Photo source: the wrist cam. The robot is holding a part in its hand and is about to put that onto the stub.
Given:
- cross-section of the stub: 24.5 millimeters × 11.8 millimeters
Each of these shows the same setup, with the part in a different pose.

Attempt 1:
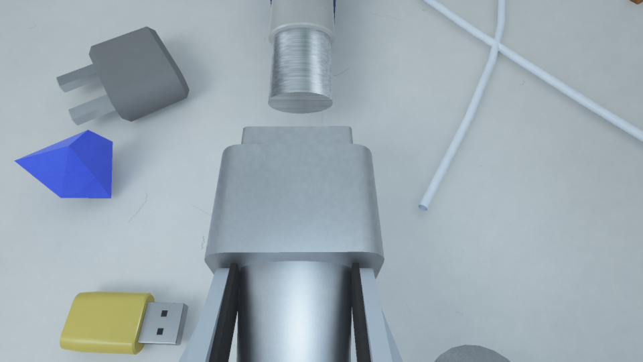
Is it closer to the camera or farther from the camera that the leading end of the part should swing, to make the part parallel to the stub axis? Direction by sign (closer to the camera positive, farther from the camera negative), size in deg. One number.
4
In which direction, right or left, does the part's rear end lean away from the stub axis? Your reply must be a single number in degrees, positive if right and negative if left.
0
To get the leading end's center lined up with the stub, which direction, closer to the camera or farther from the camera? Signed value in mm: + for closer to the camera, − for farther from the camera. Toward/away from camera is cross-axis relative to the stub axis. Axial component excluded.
-5.1
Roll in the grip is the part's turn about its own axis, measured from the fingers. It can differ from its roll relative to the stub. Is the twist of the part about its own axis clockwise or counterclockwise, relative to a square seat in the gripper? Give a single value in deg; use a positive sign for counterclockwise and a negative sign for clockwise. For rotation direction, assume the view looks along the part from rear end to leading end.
0
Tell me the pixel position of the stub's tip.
x=300, y=103

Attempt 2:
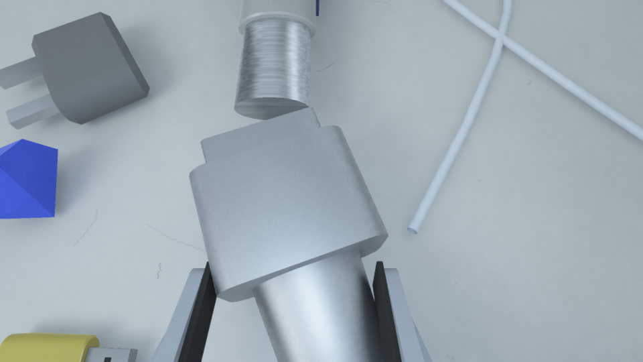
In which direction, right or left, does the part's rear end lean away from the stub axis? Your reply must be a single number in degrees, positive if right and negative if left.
20
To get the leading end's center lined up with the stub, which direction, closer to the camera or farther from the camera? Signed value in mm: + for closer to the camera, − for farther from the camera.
1.3
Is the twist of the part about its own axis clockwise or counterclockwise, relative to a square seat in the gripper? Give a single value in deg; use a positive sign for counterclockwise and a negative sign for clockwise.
1
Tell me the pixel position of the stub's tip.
x=272, y=109

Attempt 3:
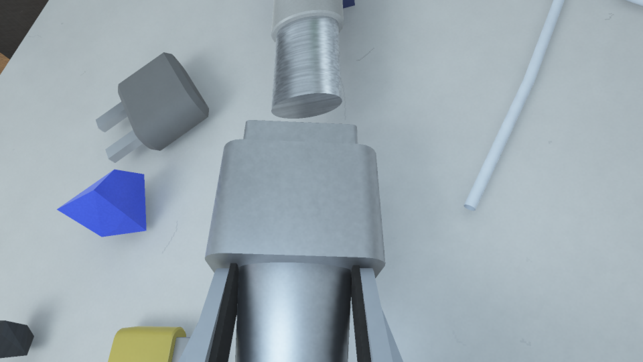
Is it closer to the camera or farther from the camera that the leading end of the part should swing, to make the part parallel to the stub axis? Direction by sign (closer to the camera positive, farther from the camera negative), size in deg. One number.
3
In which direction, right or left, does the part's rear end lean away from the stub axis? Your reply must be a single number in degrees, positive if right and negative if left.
-1
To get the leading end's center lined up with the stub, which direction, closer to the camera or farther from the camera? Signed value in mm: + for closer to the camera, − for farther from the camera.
2.6
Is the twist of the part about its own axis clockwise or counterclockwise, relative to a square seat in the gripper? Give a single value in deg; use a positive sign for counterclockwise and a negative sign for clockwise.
-3
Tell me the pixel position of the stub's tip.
x=306, y=106

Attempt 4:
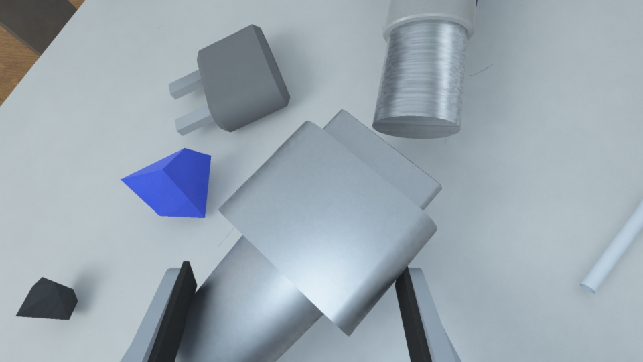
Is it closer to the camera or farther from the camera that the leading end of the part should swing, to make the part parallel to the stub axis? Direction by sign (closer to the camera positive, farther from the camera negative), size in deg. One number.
-2
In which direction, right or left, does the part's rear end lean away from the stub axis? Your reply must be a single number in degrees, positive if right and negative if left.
-31
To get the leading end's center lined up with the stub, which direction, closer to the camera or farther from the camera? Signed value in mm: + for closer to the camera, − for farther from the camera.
2.0
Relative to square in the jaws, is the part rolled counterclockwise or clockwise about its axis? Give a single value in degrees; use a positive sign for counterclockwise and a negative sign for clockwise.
5
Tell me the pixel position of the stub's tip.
x=414, y=127

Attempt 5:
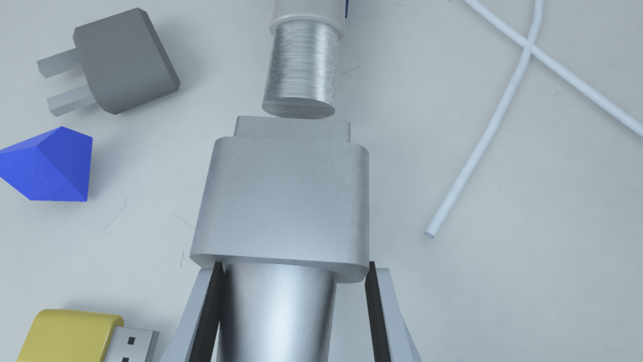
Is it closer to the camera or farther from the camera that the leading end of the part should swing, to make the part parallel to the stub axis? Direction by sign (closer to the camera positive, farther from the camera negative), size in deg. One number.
0
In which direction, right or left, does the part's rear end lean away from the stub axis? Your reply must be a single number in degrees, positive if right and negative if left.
0
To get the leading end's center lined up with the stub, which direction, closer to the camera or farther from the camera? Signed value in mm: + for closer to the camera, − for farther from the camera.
0.0
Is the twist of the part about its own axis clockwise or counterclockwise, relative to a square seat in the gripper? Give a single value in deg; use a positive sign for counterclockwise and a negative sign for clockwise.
0
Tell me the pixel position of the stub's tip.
x=298, y=109
